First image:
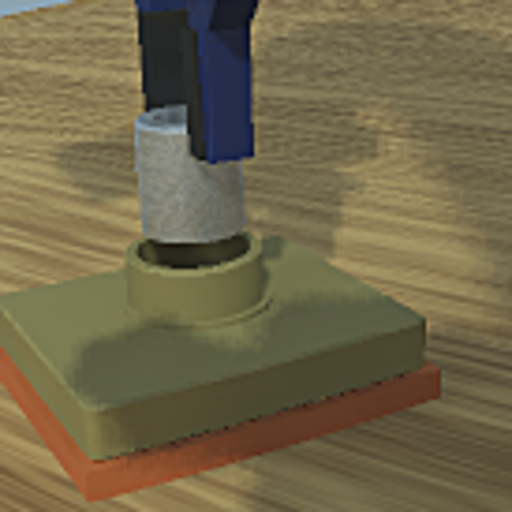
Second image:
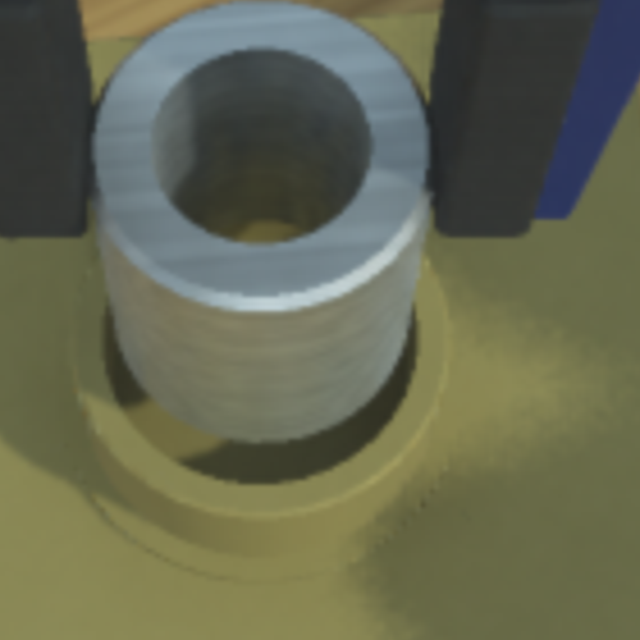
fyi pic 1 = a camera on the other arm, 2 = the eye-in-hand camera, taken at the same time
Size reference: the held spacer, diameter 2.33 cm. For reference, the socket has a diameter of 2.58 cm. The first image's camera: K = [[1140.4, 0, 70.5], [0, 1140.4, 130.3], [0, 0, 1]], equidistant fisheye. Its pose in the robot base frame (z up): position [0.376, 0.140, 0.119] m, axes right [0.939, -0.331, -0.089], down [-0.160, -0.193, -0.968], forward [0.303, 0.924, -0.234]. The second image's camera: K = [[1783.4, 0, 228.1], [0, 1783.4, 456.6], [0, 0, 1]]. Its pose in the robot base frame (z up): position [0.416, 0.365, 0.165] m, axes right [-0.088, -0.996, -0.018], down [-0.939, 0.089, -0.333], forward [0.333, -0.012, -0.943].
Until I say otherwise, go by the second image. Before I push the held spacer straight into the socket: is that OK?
Yes. It's lined up and straight, so guide it straight in.
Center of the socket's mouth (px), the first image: (193, 247)
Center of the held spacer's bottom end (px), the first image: (193, 225)
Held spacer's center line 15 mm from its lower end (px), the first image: (189, 161)
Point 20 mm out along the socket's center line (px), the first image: (187, 161)
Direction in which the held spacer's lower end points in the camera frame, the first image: [0.09, 0.97, 0.23]
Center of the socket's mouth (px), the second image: (259, 334)
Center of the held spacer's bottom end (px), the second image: (261, 303)
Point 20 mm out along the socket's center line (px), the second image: (259, 222)
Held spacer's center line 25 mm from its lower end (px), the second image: (260, 145)
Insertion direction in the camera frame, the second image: [0.02, 0.33, 0.94]
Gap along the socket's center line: 5.2 mm
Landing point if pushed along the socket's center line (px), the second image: (261, 330)
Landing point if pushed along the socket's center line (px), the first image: (195, 247)
